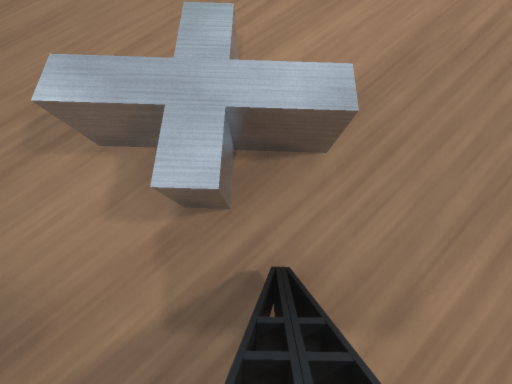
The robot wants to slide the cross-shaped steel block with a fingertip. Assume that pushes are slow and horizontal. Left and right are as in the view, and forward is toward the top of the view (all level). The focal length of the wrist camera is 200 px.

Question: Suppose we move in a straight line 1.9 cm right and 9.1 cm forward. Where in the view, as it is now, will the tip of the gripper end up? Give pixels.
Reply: (310, 89)

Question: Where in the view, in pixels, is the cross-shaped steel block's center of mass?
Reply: (208, 110)

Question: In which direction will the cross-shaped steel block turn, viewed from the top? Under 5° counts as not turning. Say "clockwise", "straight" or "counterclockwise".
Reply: counterclockwise
